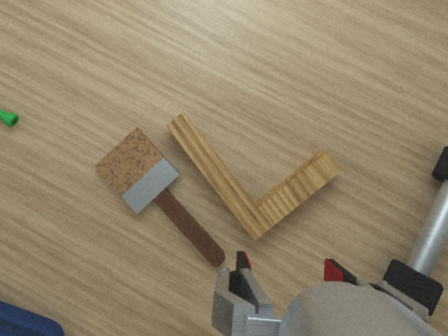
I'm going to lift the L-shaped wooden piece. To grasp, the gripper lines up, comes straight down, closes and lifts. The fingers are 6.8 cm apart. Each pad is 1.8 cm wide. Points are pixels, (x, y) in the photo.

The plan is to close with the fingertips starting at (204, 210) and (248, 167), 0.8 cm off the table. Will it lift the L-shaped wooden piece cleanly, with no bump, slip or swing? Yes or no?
Yes
